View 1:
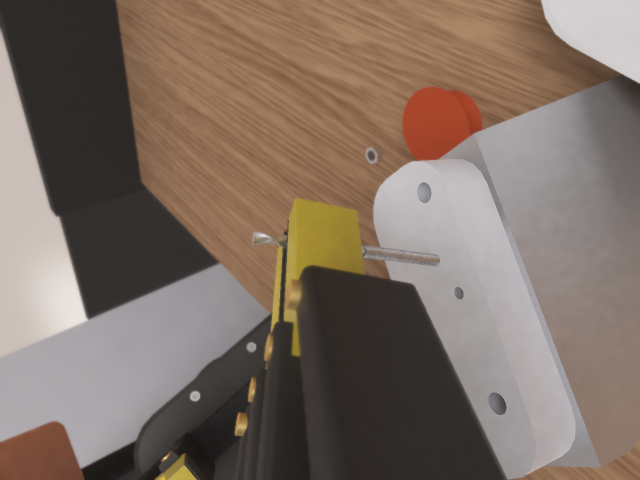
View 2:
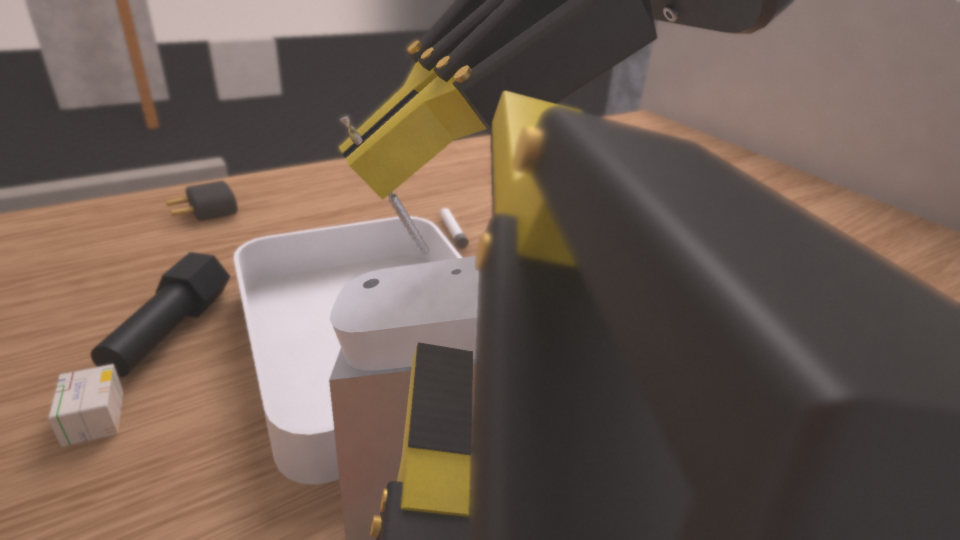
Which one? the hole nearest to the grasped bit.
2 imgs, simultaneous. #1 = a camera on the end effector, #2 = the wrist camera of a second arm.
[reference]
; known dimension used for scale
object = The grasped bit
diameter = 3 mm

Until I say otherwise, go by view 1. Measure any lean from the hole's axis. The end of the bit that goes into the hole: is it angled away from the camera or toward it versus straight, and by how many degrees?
Toward the camera, 3°
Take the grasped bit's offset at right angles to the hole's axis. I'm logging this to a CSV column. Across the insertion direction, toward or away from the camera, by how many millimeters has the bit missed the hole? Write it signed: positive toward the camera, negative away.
2.3
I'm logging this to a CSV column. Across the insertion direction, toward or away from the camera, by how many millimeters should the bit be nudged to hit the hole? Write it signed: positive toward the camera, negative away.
-2.3
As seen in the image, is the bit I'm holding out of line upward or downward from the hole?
upward
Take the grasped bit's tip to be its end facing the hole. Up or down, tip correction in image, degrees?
Up 15°
